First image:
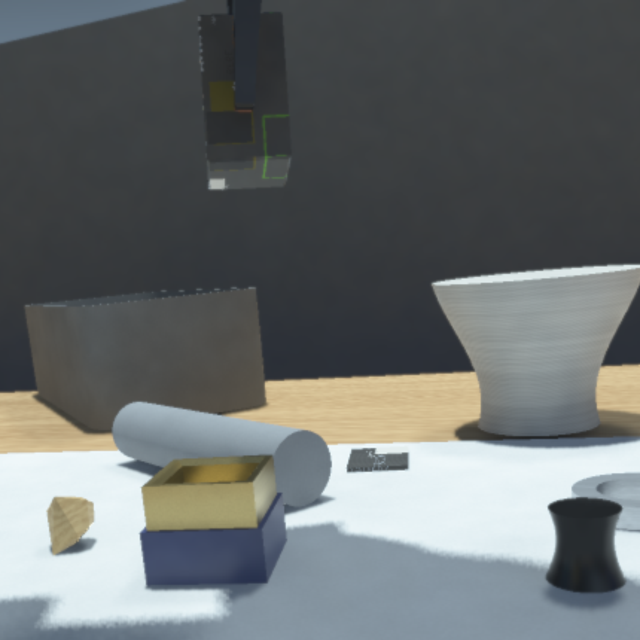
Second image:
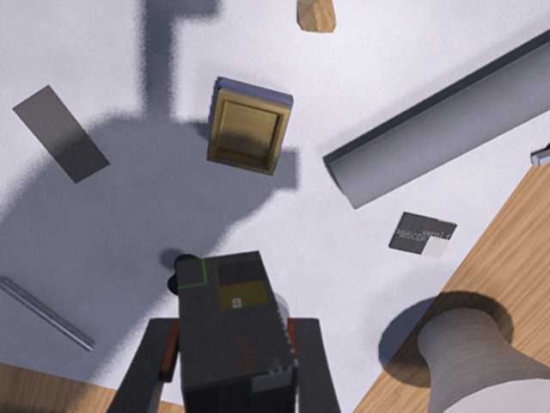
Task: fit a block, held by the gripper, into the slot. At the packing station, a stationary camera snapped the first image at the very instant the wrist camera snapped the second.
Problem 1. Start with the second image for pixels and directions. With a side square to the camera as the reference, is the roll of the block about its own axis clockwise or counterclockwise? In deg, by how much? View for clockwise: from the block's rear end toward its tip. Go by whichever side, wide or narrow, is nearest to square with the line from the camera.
3.9 degrees clockwise
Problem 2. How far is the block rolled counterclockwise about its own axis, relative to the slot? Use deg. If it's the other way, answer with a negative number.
+14.4
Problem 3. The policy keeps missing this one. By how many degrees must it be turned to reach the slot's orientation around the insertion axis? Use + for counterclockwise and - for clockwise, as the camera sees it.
-14.4°
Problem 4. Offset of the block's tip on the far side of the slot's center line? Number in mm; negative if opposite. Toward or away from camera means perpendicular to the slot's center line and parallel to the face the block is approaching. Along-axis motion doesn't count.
+18.3
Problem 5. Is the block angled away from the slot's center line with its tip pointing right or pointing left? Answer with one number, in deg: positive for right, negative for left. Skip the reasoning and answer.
-14.0
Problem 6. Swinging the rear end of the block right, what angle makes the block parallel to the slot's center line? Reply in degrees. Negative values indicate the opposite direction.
-14.0
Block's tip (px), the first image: [248, 175]
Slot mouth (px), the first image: [210, 469]
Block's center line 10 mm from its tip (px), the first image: [245, 137]
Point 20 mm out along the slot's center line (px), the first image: [202, 400]
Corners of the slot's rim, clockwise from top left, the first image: [157, 483], [181, 461], [259, 457], [242, 479]
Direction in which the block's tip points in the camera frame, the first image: [0.06, 1.00, -0.03]
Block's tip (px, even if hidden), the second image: [221, 285]
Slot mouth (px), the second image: [247, 136]
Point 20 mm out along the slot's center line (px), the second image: [243, 151]
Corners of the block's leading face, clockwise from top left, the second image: [180, 261], [256, 250], [257, 305], [188, 317]
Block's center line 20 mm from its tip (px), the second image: [231, 342]
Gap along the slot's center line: 77.9 mm
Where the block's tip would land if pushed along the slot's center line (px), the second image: [243, 175]
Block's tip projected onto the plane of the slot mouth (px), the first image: [275, 464]
